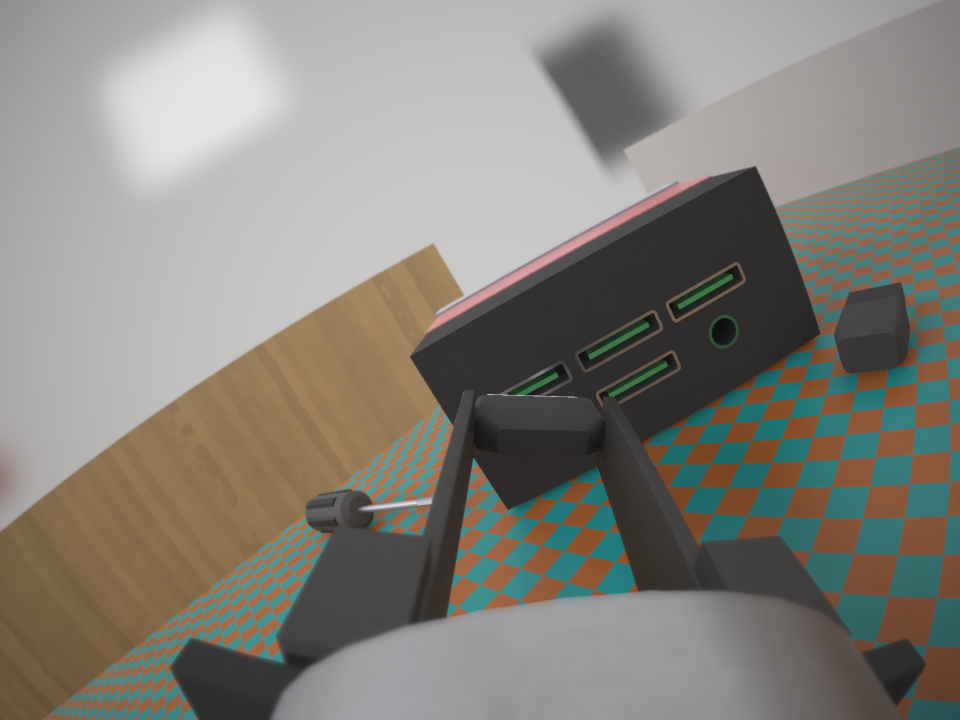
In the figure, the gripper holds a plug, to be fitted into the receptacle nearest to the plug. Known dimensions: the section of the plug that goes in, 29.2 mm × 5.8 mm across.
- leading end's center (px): (531, 403)
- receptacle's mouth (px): (527, 391)
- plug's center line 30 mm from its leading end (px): (542, 440)
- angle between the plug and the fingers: 3.4°
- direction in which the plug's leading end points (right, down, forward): [0.01, -0.23, 0.97]
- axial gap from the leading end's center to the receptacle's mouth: 11.0 mm
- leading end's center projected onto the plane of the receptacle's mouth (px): (529, 393)
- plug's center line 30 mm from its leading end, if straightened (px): (538, 442)
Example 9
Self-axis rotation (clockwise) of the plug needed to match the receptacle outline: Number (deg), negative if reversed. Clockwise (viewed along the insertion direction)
-32.1
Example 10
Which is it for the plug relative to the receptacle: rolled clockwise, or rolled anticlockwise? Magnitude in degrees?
clockwise, 32.1°
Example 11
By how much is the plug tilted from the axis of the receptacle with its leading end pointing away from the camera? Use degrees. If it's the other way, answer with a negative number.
0.8
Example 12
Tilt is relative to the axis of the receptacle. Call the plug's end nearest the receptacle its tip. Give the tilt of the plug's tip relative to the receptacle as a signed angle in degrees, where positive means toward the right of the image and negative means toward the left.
-1.8°
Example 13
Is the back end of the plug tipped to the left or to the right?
right
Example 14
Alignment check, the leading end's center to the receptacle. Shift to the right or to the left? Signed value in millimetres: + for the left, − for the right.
0.7
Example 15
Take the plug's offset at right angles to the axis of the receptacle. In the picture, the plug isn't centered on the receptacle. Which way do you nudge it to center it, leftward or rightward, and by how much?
Leftward, 0.7 mm
